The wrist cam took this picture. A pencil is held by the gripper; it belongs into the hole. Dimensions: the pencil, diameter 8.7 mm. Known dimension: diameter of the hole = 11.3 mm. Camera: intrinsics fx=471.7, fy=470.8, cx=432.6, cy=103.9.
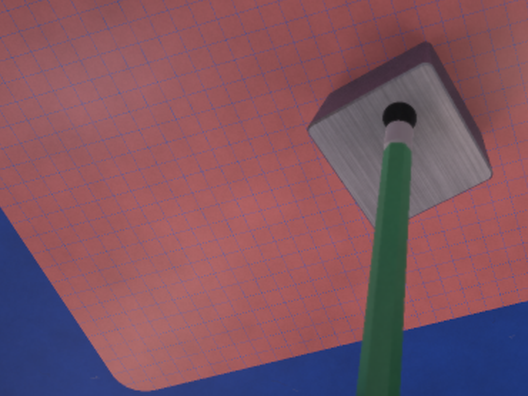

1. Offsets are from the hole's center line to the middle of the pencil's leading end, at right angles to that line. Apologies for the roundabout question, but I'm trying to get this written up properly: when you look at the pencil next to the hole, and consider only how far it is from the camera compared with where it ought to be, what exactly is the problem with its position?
It's too far from the camera
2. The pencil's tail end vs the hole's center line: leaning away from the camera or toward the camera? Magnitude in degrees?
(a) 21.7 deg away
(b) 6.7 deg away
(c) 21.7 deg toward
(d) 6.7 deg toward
a
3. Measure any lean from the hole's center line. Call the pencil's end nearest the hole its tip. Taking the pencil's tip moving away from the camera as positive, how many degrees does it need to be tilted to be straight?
21.7°
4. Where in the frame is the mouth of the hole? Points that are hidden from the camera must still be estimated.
(399, 118)
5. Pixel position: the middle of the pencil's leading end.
(399, 128)
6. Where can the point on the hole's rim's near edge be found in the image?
(402, 102)
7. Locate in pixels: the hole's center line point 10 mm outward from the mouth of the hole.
(398, 129)
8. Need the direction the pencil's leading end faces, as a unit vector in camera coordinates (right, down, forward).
[0.00, -0.65, 0.76]
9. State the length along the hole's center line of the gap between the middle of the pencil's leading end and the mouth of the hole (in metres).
0.0037 m
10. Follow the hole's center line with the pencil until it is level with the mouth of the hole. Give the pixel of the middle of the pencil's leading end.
(400, 124)
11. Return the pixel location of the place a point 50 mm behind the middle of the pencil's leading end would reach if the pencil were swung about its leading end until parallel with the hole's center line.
(387, 212)
